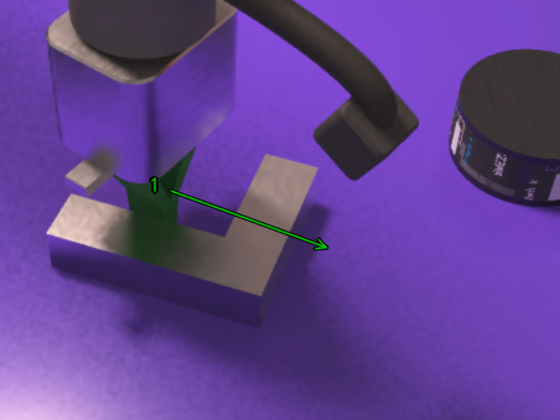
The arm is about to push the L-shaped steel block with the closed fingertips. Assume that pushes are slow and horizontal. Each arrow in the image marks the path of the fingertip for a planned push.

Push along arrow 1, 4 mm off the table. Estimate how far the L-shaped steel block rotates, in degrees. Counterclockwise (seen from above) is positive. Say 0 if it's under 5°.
-40
